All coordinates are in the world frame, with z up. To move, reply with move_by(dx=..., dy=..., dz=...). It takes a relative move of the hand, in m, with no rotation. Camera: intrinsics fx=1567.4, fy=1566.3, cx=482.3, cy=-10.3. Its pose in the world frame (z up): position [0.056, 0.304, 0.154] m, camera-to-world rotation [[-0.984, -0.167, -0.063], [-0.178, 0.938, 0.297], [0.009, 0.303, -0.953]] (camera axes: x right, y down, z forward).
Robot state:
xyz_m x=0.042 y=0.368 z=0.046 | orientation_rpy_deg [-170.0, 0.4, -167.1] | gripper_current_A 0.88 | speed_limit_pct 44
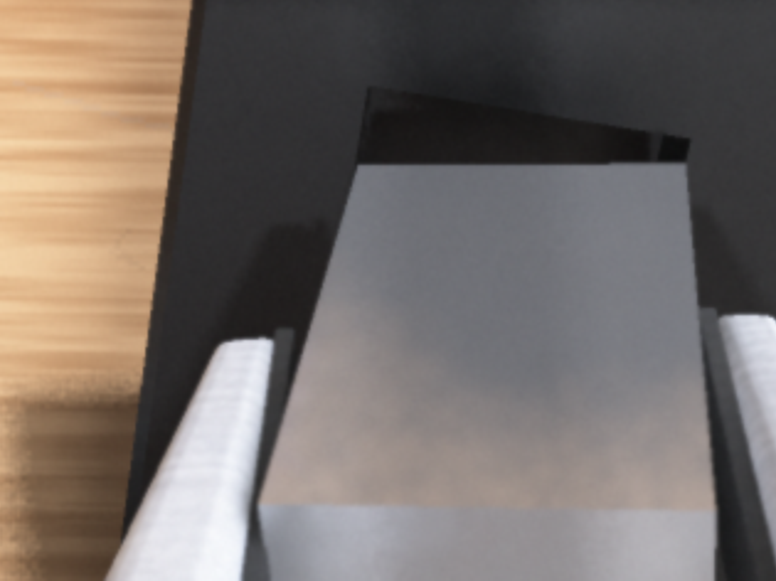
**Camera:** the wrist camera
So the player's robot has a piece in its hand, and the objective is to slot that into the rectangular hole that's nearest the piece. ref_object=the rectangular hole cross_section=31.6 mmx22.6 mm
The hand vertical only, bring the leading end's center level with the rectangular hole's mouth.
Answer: move_by(dx=0.000, dy=0.000, dz=-0.012)
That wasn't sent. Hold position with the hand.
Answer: move_by(dx=0.000, dy=0.000, dz=0.000)
